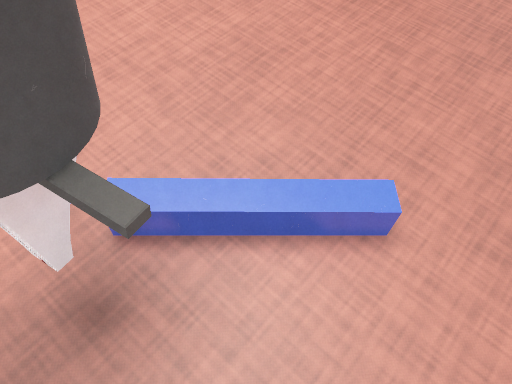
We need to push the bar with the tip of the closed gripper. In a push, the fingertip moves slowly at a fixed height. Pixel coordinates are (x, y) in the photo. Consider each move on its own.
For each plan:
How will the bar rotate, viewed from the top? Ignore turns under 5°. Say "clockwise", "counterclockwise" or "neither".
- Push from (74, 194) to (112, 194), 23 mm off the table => neither
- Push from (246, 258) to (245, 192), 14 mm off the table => clockwise
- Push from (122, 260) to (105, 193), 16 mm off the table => clockwise
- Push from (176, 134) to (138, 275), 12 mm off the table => counterclockwise
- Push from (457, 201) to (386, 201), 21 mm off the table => neither
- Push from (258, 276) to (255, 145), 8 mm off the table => counterclockwise
